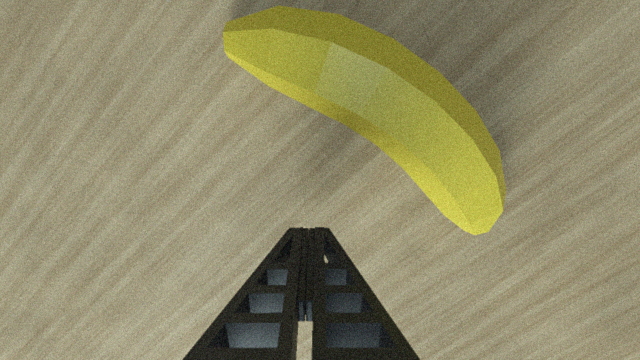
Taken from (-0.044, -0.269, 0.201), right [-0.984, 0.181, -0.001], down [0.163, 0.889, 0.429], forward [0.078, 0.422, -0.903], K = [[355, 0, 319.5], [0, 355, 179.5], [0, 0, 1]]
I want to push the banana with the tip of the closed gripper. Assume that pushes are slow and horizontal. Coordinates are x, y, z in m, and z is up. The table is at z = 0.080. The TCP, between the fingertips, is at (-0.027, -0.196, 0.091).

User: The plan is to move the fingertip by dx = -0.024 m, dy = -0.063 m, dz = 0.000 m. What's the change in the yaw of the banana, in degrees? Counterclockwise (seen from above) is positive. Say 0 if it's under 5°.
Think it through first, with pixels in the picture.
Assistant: The push goes from (309, 236) to (346, 46).
In the picture, it goes mostly up.
The center of mass is at (397, 119).
The push's line passes left of the center of mass.
Pushing up, left of the center of mass, turns it clockwise.
Answer: -29

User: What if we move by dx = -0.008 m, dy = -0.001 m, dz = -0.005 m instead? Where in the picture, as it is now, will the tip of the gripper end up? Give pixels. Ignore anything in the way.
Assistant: (329, 223)
